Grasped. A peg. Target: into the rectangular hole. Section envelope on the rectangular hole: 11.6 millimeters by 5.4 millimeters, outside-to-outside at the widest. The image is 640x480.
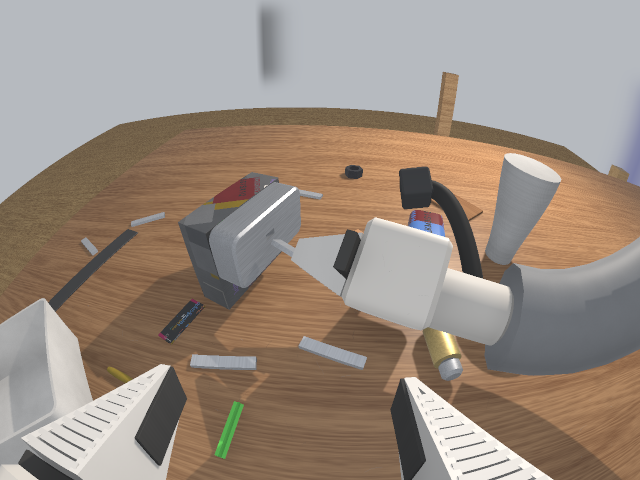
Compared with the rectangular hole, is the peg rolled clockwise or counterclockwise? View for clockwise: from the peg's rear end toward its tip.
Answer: clockwise

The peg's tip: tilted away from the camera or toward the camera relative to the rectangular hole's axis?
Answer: away

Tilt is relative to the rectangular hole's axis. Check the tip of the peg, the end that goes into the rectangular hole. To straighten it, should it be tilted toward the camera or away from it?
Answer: Toward the camera

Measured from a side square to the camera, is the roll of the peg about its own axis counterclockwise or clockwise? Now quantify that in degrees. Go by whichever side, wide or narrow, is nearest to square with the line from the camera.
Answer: Hard to tell from this view: somewhere between 16 degrees counterclockwise and 53 degrees counterclockwise. A closer look or another angle would help.

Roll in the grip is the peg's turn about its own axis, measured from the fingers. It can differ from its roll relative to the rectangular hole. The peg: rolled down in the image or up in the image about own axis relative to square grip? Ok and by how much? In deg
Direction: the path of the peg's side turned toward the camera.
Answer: Can't tell exactly from this view: somewhere between 5 degrees down and 42 degrees down. I'd look again from closer, or from another side.

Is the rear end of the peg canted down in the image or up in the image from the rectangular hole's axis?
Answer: down
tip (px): x=276, y=241
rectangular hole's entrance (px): x=270, y=234
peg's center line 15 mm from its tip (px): x=289, y=250
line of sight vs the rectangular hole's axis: 60 degrees
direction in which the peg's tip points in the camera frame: [-0.76, -0.41, 0.51]
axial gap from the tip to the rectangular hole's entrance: 0.0078 m
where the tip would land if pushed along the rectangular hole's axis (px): x=268, y=239
